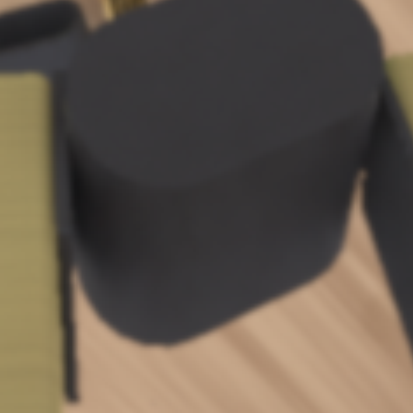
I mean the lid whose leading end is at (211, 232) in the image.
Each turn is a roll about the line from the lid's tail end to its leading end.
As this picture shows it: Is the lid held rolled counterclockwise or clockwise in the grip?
counterclockwise
